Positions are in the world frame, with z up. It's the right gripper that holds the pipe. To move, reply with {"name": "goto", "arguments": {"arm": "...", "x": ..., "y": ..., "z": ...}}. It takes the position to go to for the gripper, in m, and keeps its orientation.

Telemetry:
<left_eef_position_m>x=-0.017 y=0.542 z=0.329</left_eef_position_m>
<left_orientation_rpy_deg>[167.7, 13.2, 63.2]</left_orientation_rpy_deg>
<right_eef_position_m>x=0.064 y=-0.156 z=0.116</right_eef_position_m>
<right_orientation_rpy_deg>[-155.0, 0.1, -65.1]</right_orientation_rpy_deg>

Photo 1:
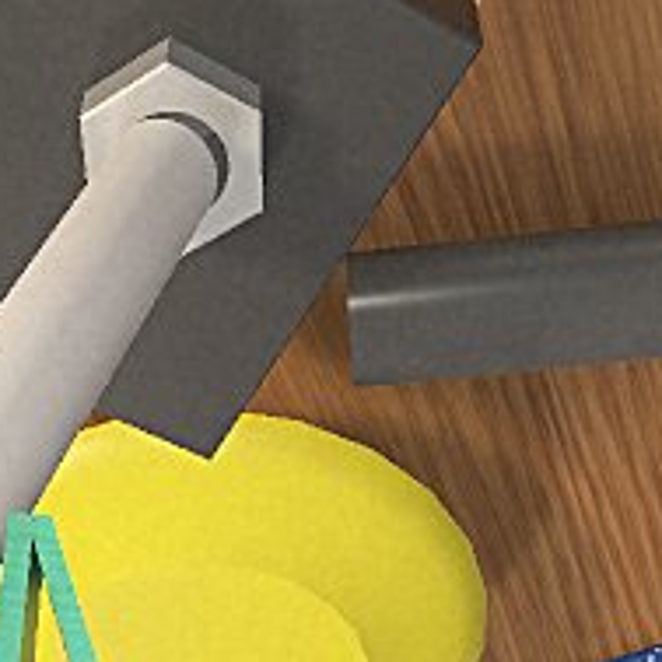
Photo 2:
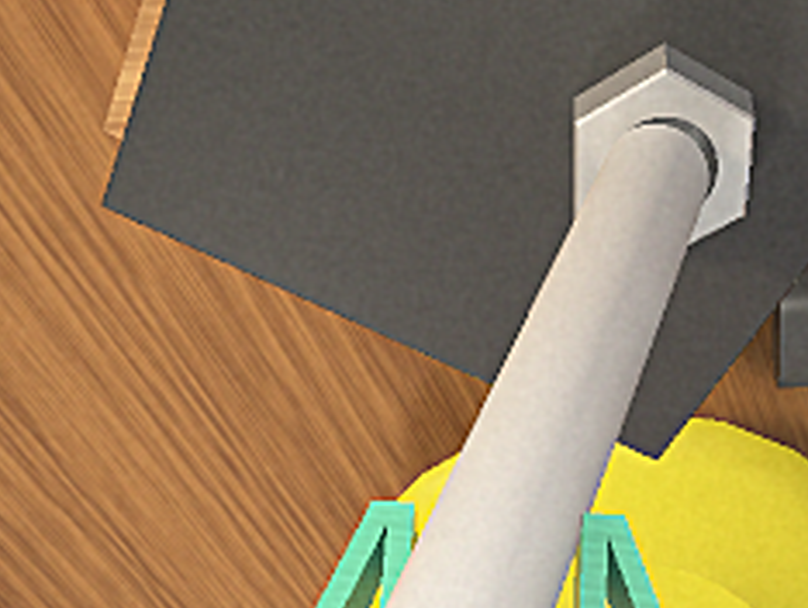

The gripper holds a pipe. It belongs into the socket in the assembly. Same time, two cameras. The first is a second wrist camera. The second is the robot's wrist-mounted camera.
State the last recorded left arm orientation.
[167.7, 13.2, 63.2]
